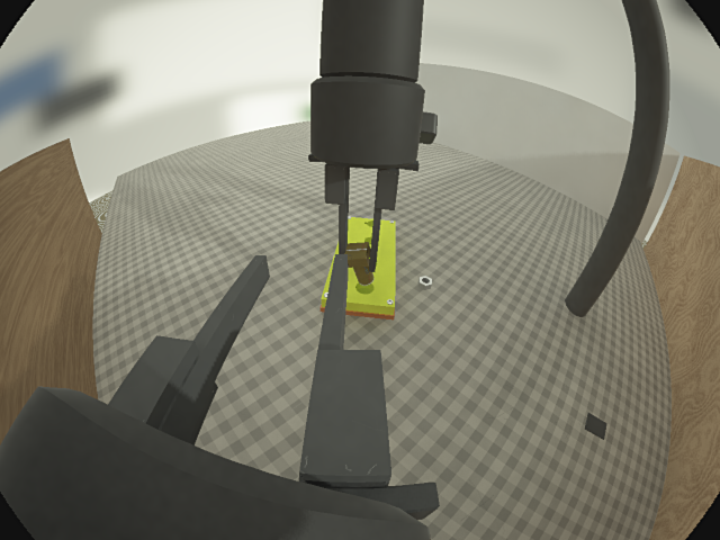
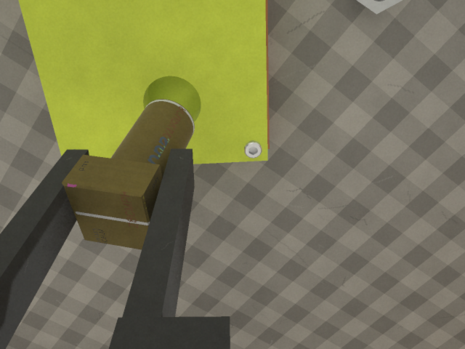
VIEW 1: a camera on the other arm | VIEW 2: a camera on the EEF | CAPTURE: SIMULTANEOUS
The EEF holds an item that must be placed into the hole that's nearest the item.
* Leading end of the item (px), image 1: (366, 278)
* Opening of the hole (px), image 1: (364, 287)
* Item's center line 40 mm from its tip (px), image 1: (357, 253)
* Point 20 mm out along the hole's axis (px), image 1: (366, 273)
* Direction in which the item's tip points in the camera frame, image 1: [0.23, 0.62, 0.75]
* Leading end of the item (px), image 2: (168, 122)
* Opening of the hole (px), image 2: (172, 104)
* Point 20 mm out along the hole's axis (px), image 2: (165, 127)
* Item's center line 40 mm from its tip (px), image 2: (117, 208)
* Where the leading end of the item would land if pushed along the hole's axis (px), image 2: (173, 106)
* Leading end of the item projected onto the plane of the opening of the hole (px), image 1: (365, 288)
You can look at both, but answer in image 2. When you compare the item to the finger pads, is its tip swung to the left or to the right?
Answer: Right
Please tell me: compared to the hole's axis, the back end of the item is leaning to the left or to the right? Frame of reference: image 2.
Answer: Left
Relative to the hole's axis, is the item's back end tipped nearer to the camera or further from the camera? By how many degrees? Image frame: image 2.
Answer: Further, 16 deg
